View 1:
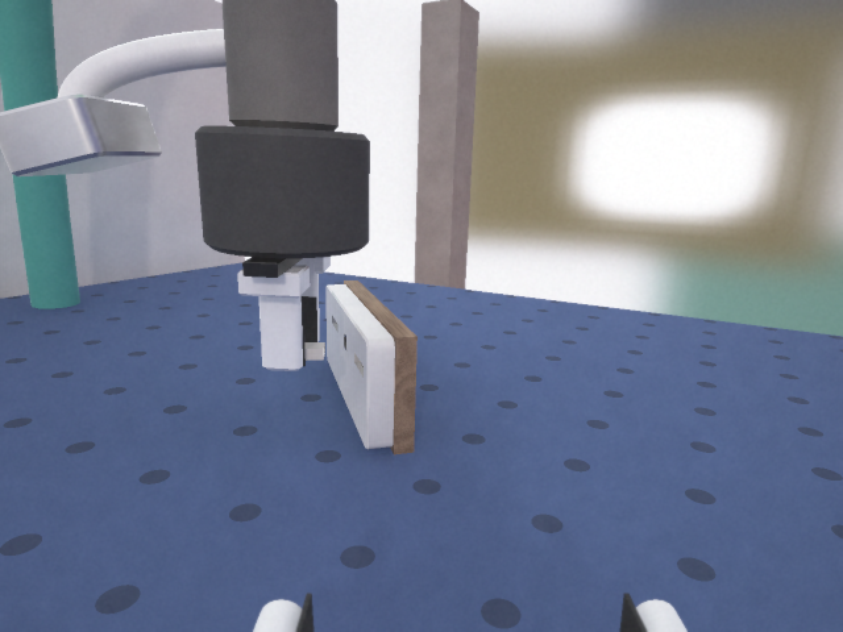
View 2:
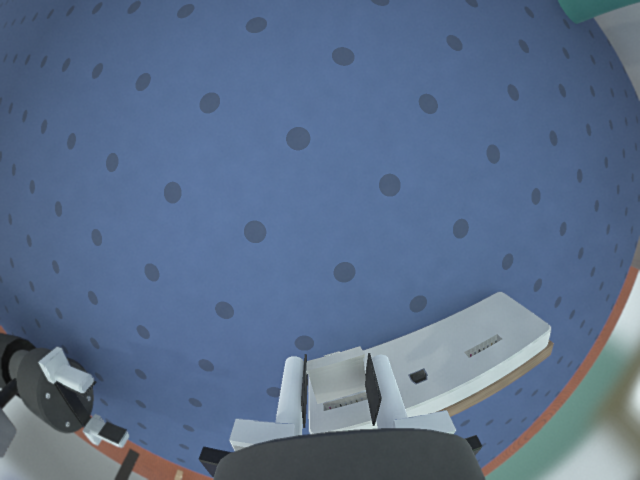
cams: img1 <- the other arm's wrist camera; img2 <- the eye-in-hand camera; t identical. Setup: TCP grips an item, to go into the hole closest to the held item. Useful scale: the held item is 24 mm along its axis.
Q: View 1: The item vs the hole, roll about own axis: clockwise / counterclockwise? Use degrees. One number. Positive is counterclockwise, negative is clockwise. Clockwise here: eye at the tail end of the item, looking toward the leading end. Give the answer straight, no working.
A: 9
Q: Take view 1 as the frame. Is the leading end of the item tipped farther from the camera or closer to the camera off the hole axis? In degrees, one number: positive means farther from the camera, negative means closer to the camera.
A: -9
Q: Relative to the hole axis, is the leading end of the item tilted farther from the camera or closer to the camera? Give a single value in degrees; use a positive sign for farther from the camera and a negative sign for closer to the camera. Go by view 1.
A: -9
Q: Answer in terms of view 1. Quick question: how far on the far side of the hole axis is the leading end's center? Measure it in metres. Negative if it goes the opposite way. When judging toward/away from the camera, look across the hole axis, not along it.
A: -0.0009
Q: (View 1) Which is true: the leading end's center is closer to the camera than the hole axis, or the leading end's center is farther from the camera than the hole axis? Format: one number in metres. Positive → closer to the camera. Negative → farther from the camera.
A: 0.0009
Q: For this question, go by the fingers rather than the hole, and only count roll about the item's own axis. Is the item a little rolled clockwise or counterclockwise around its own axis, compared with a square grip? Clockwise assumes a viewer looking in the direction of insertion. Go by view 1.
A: Counterclockwise
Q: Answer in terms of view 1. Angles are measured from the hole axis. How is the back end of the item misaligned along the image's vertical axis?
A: Tilted up
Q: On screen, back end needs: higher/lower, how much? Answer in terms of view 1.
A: Lower, 3°
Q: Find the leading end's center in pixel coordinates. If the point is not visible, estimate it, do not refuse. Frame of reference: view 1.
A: (324, 350)
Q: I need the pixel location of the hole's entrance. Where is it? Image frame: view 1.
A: (358, 364)
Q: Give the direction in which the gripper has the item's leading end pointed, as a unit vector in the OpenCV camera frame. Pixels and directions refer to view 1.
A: [0.99, -0.01, 0.15]
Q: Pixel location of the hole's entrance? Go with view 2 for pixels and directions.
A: (344, 401)
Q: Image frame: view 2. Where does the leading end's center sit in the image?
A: (340, 393)
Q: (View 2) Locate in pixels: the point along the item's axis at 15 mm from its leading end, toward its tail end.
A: (336, 372)
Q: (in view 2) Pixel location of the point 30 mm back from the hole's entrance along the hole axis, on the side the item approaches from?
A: (327, 366)
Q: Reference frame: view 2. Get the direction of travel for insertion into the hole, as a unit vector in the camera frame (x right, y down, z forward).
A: [0.32, 0.92, 0.24]
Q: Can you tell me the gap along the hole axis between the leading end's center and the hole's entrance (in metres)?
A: 0.0168
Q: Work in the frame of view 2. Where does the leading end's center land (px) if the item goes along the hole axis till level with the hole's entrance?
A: (349, 411)
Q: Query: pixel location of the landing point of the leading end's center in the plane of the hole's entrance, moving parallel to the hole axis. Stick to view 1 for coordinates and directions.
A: (358, 348)
